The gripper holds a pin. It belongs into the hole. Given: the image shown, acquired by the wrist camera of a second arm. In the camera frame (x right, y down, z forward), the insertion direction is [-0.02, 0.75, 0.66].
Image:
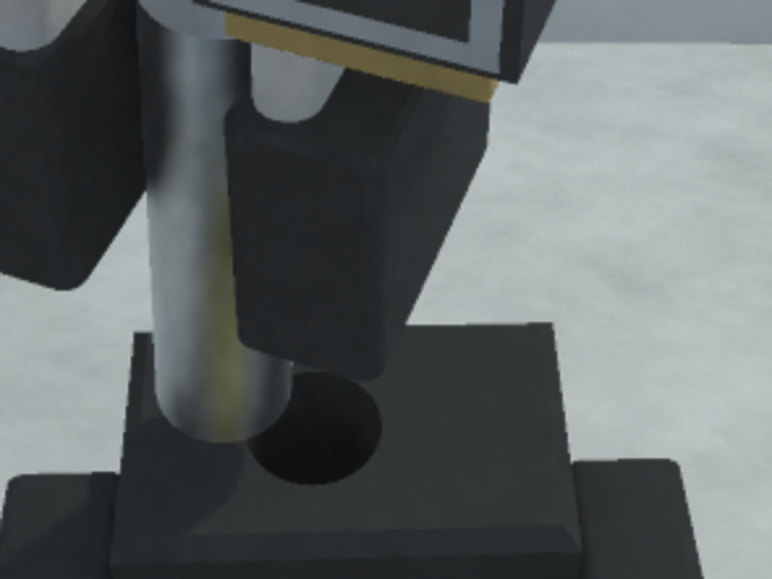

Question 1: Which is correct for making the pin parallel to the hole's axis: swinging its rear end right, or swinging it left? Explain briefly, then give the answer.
Tip at (224, 385)
30 mm back along its center line: (222, 107)
If it were straight, that would be at (199, 100)
The difference has a component of 22.6 px right
At about 15.55 px/mm, that's 22.6 / 15.55 = 1.5 mm
Its rear end leans asin(1.5 / 30) = 3° that way, so its tip points left
Final answer: left
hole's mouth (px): (313, 426)
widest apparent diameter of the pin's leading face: 135 px
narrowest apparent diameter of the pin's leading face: 111 px
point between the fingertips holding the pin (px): (229, 197)
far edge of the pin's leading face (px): (222, 331)
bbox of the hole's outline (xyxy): [245, 371, 381, 485]
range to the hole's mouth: 14.0 cm
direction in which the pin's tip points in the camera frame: [-0.07, 0.74, 0.67]
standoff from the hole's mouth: 5.7 mm
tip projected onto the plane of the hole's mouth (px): (228, 429)
